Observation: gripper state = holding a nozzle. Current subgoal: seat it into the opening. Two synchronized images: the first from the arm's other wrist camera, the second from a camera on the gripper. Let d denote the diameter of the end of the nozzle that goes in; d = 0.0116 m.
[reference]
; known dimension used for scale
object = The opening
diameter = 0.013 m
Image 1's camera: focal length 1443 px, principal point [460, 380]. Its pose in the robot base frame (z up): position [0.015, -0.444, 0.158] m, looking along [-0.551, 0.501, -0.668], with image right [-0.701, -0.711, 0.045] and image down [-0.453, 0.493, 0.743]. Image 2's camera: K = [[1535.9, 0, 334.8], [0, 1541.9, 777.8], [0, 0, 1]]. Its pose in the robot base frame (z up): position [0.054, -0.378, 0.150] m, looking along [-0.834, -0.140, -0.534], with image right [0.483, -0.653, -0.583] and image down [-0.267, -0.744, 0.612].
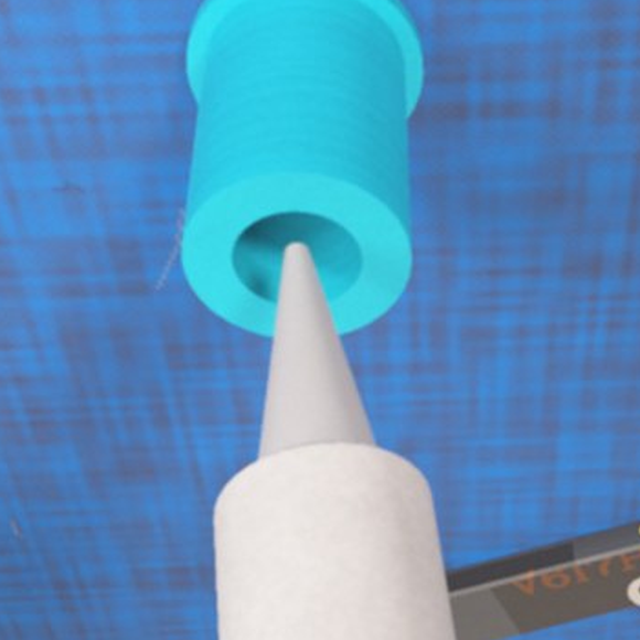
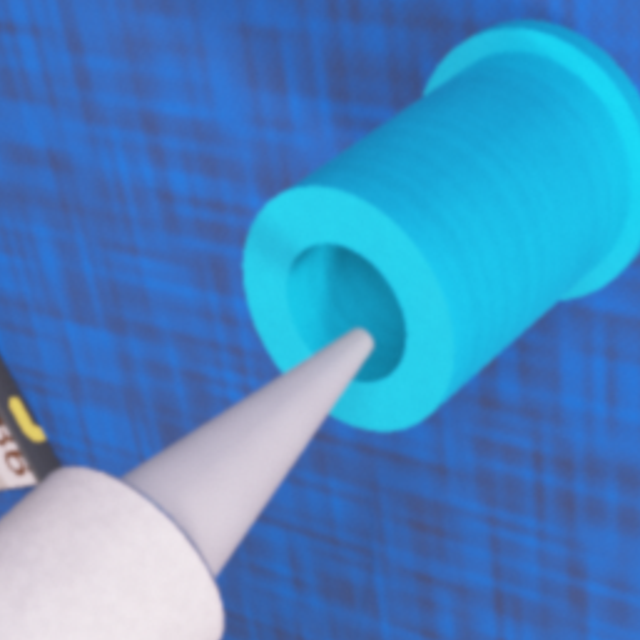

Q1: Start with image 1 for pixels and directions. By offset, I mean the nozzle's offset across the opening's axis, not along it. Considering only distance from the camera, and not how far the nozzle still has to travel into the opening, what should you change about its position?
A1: Move it farther from the camera
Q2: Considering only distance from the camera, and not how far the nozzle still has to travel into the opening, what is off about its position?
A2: It is too close to the camera
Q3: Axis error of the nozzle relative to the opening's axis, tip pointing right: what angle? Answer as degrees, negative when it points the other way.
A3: -6
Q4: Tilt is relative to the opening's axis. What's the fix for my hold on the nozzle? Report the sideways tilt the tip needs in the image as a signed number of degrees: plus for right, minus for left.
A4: 6°
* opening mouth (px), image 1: [297, 260]
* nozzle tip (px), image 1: [296, 252]
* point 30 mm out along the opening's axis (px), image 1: [286, 501]
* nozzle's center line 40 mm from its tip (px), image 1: [333, 602]
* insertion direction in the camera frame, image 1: [-0.05, -0.74, 0.67]
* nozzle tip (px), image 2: [361, 340]
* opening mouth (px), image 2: [345, 314]
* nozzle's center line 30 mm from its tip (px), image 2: [140, 554]
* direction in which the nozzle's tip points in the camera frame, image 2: [0.58, -0.68, 0.46]
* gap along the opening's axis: 2.7 mm
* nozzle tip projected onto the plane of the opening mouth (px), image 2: [379, 326]
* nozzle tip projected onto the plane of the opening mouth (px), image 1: [297, 233]
